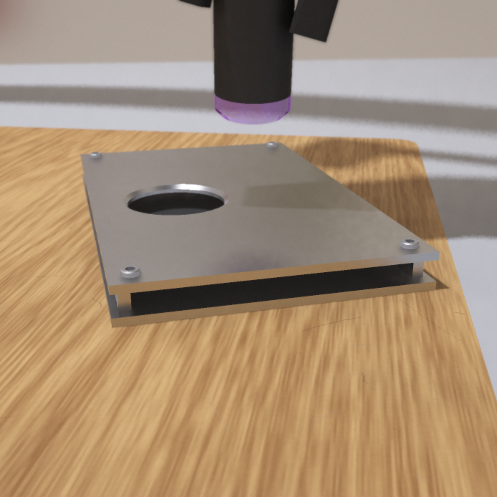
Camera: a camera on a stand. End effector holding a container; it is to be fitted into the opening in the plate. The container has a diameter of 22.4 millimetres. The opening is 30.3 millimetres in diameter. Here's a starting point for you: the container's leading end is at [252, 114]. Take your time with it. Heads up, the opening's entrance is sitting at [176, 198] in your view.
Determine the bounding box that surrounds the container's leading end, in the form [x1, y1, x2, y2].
[221, 104, 283, 124]
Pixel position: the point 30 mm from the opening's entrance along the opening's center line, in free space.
[172, 101]
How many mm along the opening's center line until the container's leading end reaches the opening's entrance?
26 mm
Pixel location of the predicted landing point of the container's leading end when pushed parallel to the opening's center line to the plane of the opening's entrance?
[252, 199]
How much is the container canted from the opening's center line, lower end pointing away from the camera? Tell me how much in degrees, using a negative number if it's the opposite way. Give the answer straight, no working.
8
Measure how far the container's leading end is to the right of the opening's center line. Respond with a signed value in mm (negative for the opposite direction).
24
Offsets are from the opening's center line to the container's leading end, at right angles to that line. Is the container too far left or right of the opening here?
right
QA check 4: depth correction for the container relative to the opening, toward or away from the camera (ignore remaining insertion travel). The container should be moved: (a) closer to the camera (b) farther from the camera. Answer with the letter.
b
